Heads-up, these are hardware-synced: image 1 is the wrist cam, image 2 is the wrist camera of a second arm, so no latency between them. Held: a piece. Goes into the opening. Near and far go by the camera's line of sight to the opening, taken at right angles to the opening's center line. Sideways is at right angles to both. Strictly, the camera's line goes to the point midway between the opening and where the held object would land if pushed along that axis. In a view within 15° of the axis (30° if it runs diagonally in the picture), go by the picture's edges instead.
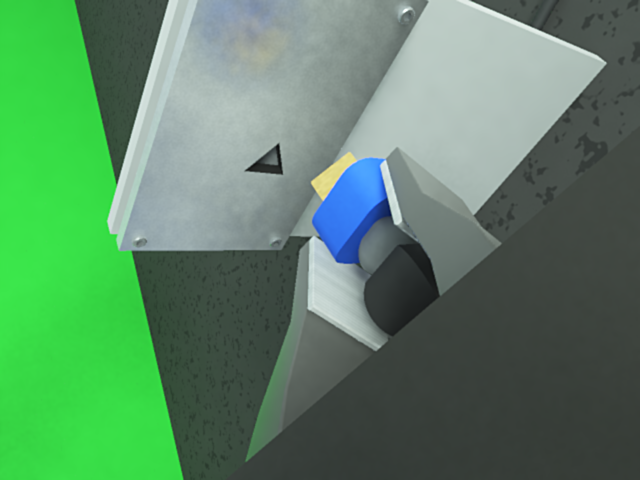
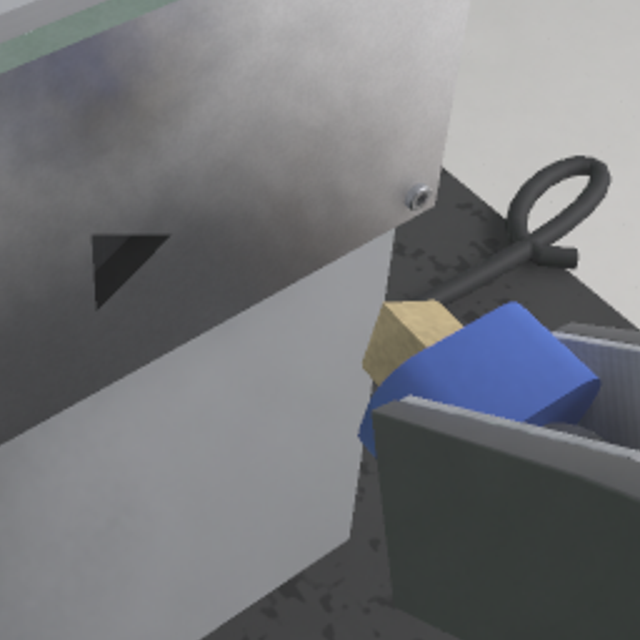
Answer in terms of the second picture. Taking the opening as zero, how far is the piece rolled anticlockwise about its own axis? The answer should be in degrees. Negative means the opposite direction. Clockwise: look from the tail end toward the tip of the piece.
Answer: -3
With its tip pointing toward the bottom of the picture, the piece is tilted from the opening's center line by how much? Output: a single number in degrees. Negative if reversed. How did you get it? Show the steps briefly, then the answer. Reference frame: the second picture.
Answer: Tip at (392,322)
10 mm back along its center line: (447,378)
If it were straight, that would be at (449,373)
The difference has a component of 5.2 px toward the bottom of the picture
At about 8.02 px/mm, that's 5.2 / 8.02 = 0.6 mm
Its tail end leans asin(0.6 / 10) = 3° that way, so its tip points toward the top of the picture
So: -3
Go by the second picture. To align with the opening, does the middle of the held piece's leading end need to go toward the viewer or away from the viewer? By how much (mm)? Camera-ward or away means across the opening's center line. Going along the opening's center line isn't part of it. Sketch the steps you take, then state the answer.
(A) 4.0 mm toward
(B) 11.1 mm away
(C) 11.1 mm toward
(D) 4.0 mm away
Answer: The second picture: tip at (392,322), opening at (120,260)
The first picture: tip at (335,172), opening at (268,163)
Let g be the gap along the axis, d the offset away from the second picture's camera, and s the offset downward in the second picture
s ≈ -19.7 mm
In the second picture it looks 30.0 mm out along the axis: 0.81 g + 0.59 d + 0.04 s = 30.0
In the first picture it looks 15.0 mm across the axis (right is positive): 0.98 d - 0.21 s = 15.0
Solving: g = 29.9 mm, d = 11.1 mm
So: C
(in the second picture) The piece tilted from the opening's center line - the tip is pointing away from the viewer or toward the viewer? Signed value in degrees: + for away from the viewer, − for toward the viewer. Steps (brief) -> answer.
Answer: If it were straight, the piece would be seen about 64° from end-on
It's seen about 69° from end-on
Its tail end leans 69 - 64 = 5° away from the viewer, so its tip points toward the viewer
So: -5
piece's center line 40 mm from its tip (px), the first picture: (416,286)
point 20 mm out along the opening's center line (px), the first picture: (290,205)
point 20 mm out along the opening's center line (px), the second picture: (206,353)
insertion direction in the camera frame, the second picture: [-0.54, -0.51, 0.67]
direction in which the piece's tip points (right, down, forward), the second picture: [-0.54, -0.59, 0.60]
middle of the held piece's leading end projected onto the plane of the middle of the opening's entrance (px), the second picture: (248,193)
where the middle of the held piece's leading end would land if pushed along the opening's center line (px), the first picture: (295,107)
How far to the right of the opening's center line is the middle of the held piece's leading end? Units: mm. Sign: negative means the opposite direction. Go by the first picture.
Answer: 16.1
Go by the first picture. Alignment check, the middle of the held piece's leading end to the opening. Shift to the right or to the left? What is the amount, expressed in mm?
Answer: left, 16.1 mm
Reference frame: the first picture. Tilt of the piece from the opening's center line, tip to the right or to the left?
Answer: left
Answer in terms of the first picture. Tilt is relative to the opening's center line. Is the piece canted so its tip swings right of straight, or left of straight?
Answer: Left
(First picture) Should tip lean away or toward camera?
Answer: away
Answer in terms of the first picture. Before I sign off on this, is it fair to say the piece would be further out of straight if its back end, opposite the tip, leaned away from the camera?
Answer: Yes
